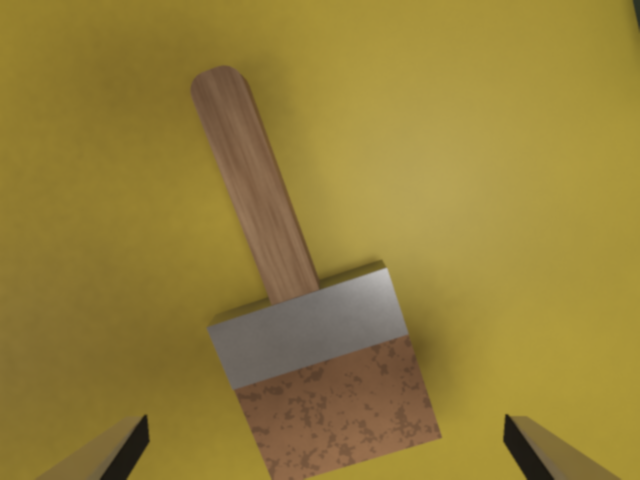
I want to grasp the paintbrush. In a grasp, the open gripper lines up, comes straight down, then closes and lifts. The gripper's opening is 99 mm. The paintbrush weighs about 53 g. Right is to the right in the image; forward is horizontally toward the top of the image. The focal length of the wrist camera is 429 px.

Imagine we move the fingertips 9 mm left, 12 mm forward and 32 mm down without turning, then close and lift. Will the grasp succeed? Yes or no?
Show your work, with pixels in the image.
Open fingertips: [156, 339] and [441, 338]
Their height above the table: 19 mm
Way in: clear.
Between the pads: nothing. They close 6 mm short of it.
Answer: No

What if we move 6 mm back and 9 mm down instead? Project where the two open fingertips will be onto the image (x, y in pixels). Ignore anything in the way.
[161, 428] and [490, 427]

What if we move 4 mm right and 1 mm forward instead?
[163, 423] and [519, 423]

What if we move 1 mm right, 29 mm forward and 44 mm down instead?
[193, 282] and [462, 281]

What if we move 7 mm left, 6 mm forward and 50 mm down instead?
[181, 334] and [435, 333]

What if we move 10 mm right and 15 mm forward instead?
[179, 377] and [543, 376]
